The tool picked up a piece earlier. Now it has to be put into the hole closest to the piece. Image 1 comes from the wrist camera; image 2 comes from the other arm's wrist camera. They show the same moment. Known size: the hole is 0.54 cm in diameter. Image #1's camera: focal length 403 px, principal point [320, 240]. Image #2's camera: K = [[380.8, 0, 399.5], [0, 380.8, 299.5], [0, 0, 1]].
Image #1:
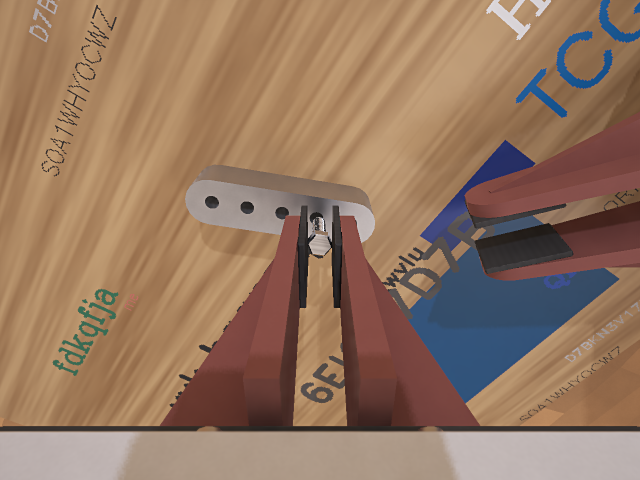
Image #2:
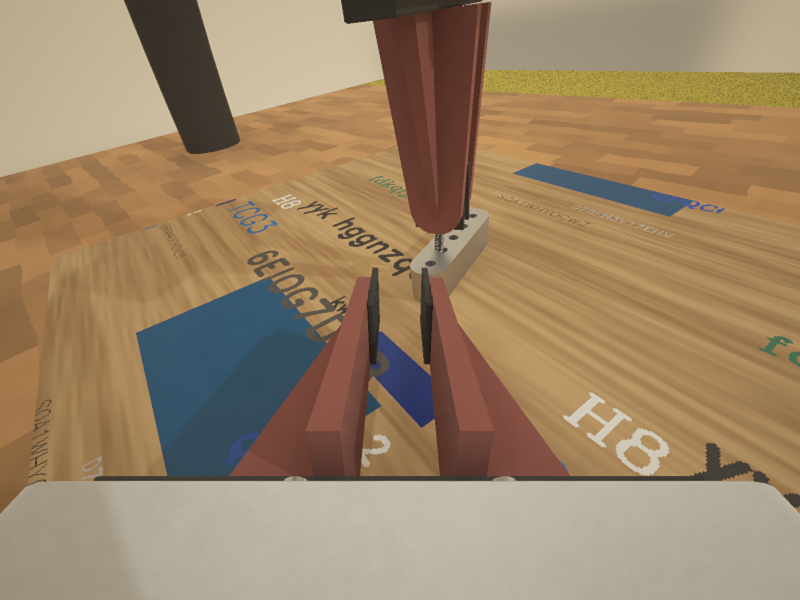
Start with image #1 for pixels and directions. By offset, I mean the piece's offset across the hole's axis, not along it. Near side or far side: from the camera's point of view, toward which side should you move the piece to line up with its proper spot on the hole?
Near side
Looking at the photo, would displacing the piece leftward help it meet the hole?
Yes
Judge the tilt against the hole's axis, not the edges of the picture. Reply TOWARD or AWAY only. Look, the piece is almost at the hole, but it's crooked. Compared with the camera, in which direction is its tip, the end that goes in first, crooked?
AWAY
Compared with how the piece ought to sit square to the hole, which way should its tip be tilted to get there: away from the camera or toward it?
Toward it
